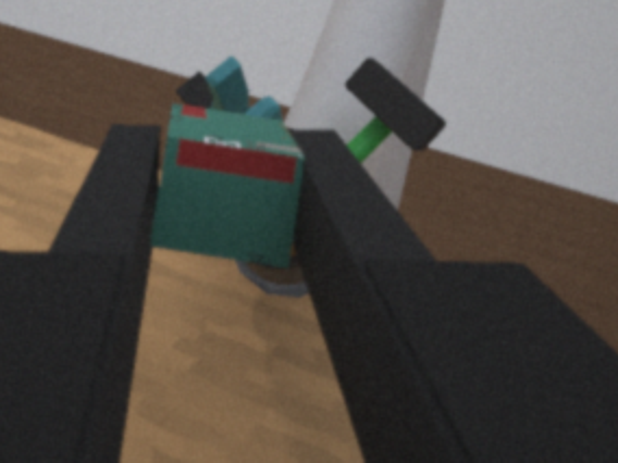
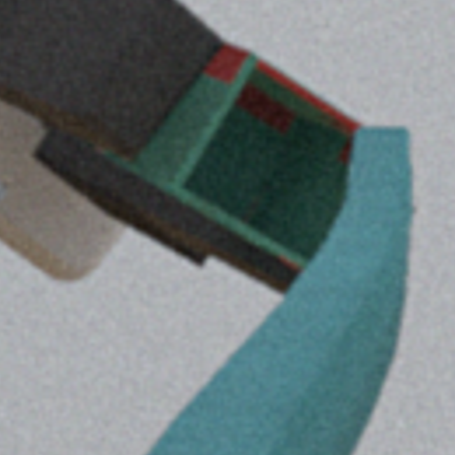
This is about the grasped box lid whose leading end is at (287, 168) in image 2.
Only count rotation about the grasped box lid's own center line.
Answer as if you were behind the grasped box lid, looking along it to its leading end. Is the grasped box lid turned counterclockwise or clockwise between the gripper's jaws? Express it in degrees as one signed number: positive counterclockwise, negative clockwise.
-7

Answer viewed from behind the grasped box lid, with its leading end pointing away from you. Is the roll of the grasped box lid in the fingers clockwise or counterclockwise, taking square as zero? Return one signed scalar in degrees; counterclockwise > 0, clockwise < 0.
-7

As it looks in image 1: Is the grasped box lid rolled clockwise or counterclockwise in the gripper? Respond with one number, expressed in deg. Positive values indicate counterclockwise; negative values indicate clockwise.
-7

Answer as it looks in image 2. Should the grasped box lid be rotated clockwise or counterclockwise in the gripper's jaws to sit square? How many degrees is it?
Clockwise, 7°
